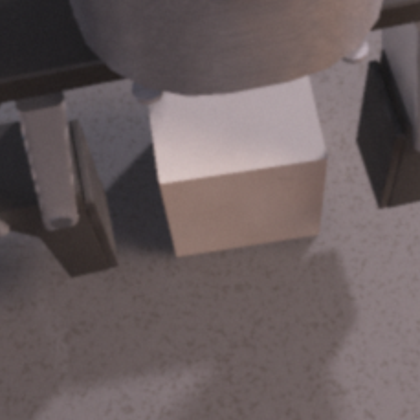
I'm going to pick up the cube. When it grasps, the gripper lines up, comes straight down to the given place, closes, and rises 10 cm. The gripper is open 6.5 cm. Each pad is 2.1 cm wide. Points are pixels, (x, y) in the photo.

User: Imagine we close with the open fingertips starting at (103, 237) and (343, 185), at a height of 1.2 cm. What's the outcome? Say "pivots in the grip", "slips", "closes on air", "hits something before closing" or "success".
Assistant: success
